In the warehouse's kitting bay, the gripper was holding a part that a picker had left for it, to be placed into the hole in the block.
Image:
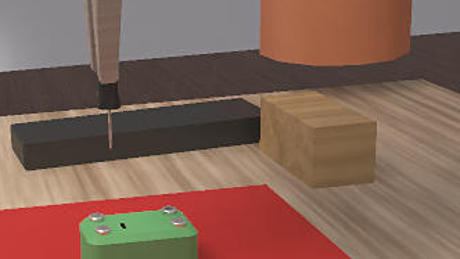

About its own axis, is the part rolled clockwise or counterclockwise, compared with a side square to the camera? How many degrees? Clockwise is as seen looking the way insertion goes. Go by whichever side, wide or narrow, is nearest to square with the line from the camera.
Hard to tell from this view: somewhere between 44 degrees clockwise and 6 degrees counterclockwise. A closer look or another angle would help.
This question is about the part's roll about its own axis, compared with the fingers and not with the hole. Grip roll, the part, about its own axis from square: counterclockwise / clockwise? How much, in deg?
Unclear from this view: probably between 39 degrees clockwise and 11 degrees counterclockwise. I'd look again from closer, or from another side.
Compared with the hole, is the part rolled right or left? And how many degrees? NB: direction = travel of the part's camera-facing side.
Can't tell exactly from this view: somewhere between 23 degrees left and 27 degrees right. I'd look again from closer, or from another side.
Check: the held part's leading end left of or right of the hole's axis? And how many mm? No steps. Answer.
Left, 3 mm
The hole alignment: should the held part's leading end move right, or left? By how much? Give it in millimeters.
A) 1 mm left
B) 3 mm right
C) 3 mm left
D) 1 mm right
B
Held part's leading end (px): (111, 148)
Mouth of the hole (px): (123, 225)
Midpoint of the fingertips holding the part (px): (104, 76)
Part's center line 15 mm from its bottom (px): (109, 101)
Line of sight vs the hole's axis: 67 degrees
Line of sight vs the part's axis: 72 degrees
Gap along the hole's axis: 26 mm
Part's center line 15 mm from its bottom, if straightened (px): (109, 101)
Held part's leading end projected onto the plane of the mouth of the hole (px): (114, 226)
